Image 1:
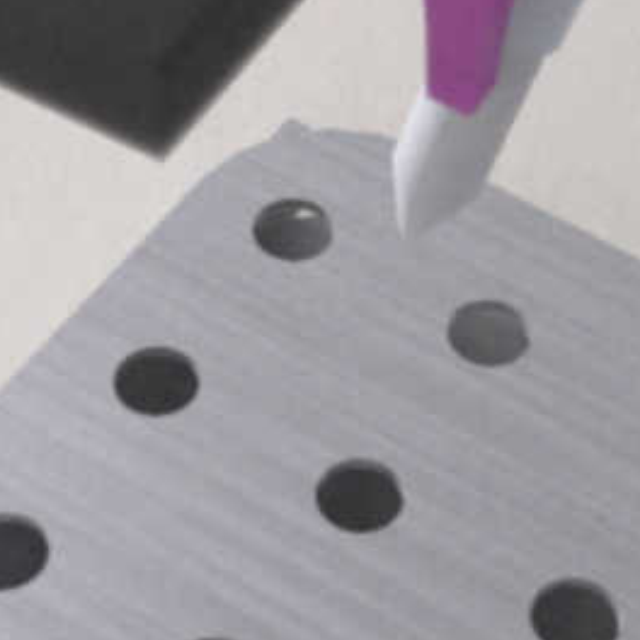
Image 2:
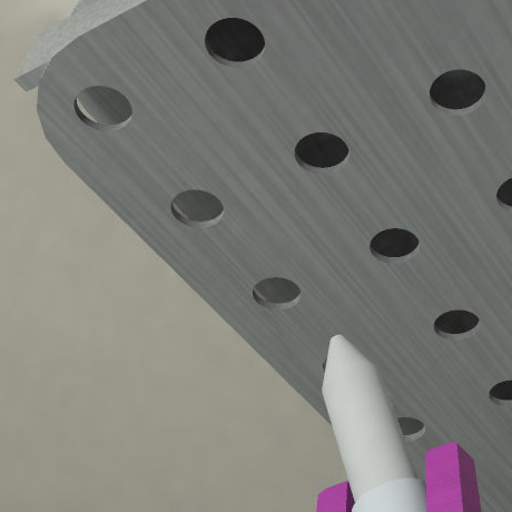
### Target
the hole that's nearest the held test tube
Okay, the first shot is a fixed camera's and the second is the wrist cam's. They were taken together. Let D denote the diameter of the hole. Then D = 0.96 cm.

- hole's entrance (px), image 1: (359, 495)
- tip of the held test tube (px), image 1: (410, 230)
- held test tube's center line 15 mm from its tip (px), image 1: (466, 107)
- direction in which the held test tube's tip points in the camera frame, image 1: [-0.32, 0.60, 0.74]
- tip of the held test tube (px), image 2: (337, 339)
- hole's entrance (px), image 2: (321, 153)
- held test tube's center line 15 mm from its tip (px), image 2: (367, 430)
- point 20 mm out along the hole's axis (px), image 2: (317, 235)
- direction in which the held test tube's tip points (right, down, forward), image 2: [-0.30, -0.62, 0.73]
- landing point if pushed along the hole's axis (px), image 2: (342, 153)
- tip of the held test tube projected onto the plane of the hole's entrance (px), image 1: (389, 482)

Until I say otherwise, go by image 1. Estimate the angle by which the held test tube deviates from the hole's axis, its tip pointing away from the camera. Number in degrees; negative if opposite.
-7

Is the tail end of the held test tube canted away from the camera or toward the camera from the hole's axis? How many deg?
7° away

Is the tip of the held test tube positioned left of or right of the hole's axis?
right

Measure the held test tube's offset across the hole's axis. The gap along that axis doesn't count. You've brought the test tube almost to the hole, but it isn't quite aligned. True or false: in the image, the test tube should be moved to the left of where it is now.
True

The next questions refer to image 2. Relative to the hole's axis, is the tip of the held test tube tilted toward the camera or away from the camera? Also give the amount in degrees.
1° toward
